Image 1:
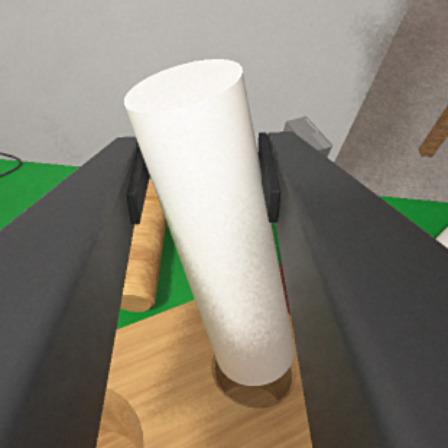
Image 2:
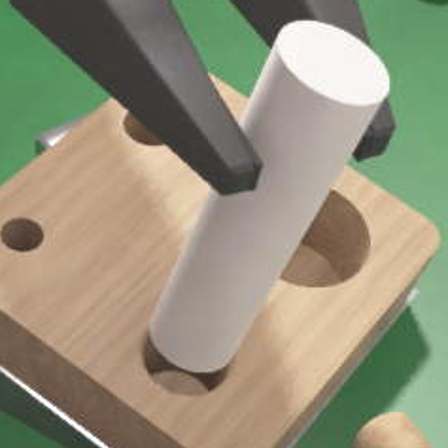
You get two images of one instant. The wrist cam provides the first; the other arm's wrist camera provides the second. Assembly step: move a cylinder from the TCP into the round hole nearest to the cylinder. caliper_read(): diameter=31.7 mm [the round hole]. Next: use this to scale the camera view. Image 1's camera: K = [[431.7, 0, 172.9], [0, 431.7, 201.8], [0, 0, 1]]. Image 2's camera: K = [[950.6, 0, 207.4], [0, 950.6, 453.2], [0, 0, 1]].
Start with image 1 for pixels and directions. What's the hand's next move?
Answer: Swing the cylinder's rear end 11.3° right and 2.6° farther from the camera, pivoting on its leading end. Then guide it straight in.
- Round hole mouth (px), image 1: (253, 368)
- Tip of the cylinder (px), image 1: (254, 349)
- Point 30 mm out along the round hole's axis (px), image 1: (256, 320)
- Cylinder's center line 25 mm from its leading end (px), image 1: (243, 308)
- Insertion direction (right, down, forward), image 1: [0.07, 0.82, 0.57]
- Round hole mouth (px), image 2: (187, 355)
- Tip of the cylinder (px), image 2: (192, 336)
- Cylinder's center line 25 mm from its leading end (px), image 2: (217, 288)
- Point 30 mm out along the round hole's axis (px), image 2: (200, 306)
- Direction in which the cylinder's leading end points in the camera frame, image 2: [-0.33, 0.52, 0.79]
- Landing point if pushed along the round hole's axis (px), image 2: (187, 354)
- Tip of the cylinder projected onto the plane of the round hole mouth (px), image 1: (253, 368)
